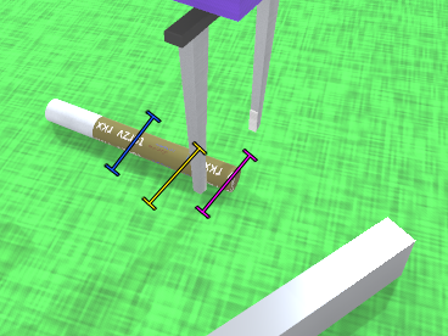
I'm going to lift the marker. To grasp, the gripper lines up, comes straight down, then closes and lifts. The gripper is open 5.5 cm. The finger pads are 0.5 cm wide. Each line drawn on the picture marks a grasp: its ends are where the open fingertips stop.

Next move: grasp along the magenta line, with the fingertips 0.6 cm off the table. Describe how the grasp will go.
It's held firmly, and lifts cleanly.
